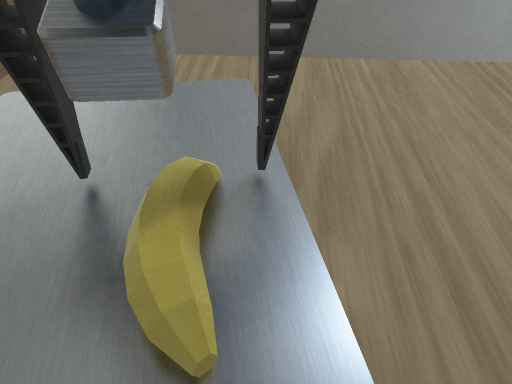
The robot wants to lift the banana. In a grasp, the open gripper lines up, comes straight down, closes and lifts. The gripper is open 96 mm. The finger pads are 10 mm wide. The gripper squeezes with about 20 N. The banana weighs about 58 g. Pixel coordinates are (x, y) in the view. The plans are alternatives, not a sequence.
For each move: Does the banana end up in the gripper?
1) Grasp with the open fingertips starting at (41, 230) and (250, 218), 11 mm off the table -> Yes.
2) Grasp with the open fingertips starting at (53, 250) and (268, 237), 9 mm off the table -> Yes.
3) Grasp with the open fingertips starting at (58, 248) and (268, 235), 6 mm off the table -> Yes.
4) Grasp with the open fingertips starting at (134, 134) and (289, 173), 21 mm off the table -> No.
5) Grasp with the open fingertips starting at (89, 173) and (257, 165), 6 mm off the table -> No.
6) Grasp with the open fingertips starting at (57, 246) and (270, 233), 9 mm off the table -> Yes.
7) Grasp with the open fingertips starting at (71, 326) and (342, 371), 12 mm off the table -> No.
